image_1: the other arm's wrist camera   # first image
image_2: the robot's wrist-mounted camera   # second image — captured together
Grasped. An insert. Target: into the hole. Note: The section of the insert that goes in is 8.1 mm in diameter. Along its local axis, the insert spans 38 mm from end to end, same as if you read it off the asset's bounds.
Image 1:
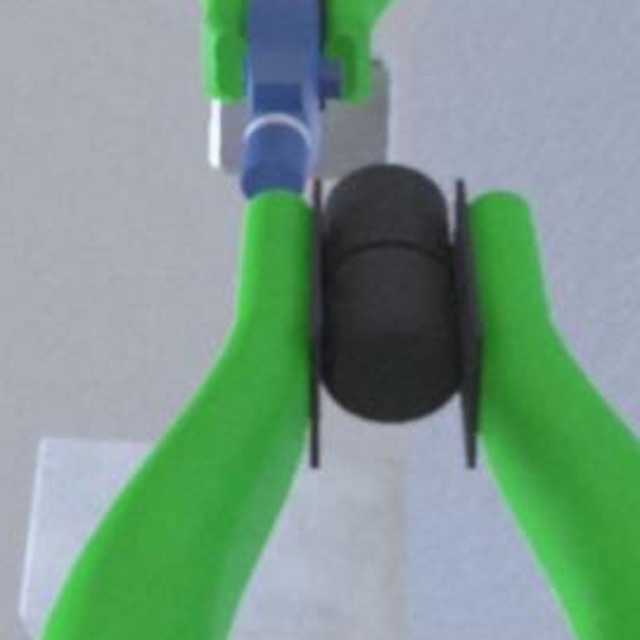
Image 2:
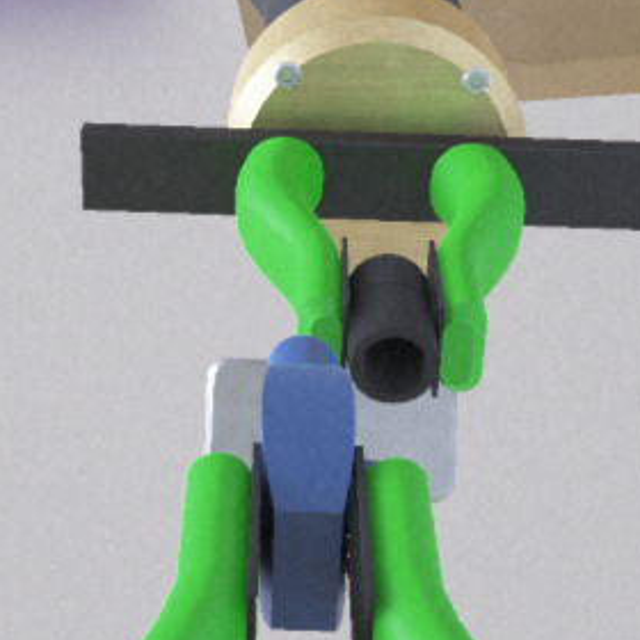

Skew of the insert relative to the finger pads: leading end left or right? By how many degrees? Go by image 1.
0°

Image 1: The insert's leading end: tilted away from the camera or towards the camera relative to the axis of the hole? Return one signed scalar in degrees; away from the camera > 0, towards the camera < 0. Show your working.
Leading end at [272, 185]
30 mm back along its center line: [286, 55]
If it were straight, that would be at [281, 60]
The difference has a component of 5.5 px towards the camera
At about 6.24 px/mm, that's 5.5 / 6.24 = 0.9 mm
Its tail end leans asin(0.9 / 30) = 2° that way, so its leading end points away from the camera
So: 2

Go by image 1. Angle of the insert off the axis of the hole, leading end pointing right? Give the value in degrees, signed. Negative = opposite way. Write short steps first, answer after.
Leading end at [272, 185]
30 mm back along its center line: [286, 55]
If it were straight, that would be at [281, 60]
The difference has a component of 4.8 px right
At about 7.21 px/mm, that's 4.8 / 7.21 = 0.7 mm
Its tail end leans asin(0.7 / 30) = 1° that way, so its leading end points left
So: -1

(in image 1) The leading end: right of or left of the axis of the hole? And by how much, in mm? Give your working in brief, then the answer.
Leading end at [272, 185], hole at [385, 213]
Gap along the axis ≈ 26.5 mm
Pushed straight in, it lands at [262, 330]
Its miss has a component of 121.2 px left
Scale that way ≈ 9.7 px/mm
Offset = 121.2 / 9.7 = 12.5 mm
So: 12.5 mm left

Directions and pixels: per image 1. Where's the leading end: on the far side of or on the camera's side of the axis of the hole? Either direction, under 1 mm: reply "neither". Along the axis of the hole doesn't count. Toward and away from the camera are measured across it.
Far side

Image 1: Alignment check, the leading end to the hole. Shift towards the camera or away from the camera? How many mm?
15.4 mm towards
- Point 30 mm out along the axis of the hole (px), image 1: [379, 62]
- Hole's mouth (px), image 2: [393, 366]
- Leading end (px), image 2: [302, 363]
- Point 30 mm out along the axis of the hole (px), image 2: [404, 492]
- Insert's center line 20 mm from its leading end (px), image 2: [304, 462]
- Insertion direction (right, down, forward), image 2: [0.05, -0.42, 0.91]
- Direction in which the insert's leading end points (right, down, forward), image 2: [0.03, -0.45, 0.89]
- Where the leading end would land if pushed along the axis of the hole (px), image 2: [305, 264]

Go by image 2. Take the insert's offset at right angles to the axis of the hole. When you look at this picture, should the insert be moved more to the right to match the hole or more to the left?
right
